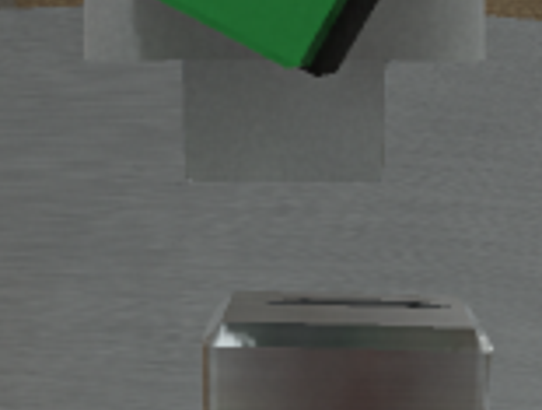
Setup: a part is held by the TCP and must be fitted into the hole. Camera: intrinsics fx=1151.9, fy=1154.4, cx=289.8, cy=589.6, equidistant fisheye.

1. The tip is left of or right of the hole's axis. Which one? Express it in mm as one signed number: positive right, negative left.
-9
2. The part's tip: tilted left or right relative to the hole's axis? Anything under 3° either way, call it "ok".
ok
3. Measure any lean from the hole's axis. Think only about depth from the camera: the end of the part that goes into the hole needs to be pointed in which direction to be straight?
Toward the camera
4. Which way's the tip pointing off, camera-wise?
Away from the camera.
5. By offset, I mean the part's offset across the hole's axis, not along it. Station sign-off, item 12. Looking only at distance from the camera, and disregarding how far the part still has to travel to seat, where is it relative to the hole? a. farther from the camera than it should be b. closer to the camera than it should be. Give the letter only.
b
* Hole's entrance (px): [358, 302]
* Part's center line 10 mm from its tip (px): [284, 94]
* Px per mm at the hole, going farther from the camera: 1.6
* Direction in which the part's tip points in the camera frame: [0.00, 0.85, 0.52]
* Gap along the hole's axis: 16 mm
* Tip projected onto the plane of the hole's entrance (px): [283, 310]
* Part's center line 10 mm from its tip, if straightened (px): [285, 93]
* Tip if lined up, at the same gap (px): [361, 176]
